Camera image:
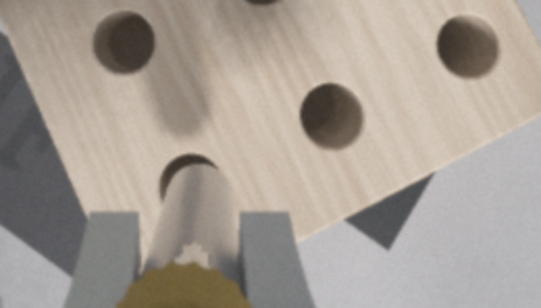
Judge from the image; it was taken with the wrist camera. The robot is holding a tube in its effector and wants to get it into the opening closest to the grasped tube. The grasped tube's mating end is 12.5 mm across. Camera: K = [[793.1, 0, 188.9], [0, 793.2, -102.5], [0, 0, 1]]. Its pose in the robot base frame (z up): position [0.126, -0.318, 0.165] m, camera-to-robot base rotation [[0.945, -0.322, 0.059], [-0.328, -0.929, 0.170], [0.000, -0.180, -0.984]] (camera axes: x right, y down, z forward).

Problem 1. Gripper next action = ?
Swing the tube's back end 2 deg to the right, pivoting on its tip. Shift the tube 1.6 mm to the left and 1.0 mm toward the bottom of the picture. Then push it straight in.
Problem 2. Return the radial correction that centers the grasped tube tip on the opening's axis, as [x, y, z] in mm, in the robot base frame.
[-1.8, -0.4, 0.0]
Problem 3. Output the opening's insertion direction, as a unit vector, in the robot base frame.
[0.00, 0.00, -1.00]
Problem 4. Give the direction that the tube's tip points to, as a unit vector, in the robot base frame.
[0.04, 0.01, -1.00]
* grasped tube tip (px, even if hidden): (199, 198)
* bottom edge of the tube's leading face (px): (199, 229)
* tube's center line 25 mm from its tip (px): (196, 232)
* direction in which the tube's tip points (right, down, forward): [0.04, 0.16, 0.99]
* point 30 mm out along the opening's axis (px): (191, 218)
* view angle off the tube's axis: 12 deg
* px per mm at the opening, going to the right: 4.8
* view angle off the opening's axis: 10 deg
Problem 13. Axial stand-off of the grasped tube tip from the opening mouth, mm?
Hard to tell from nearly end-on: probably 5 to 23 mm. A side view would settle it.
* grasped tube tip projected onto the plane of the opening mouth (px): (198, 182)
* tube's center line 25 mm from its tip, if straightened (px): (201, 228)
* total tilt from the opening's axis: 2 deg
